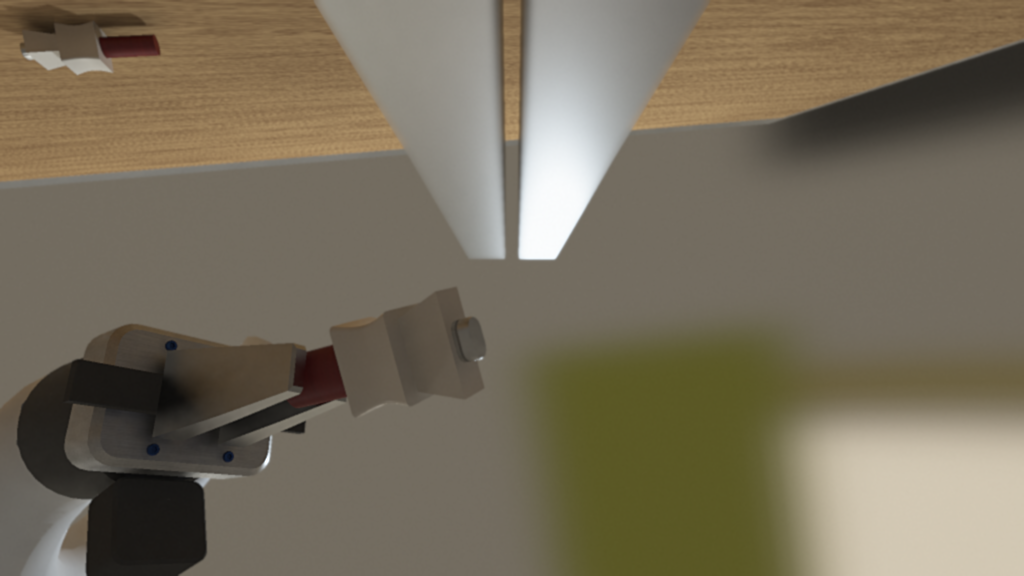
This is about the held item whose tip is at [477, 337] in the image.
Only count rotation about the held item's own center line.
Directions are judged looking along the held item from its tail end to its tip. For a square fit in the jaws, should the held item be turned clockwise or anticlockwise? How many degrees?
Anticlockwise, 26°
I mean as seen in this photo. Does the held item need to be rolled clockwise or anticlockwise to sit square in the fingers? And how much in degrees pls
Clockwise, 26°
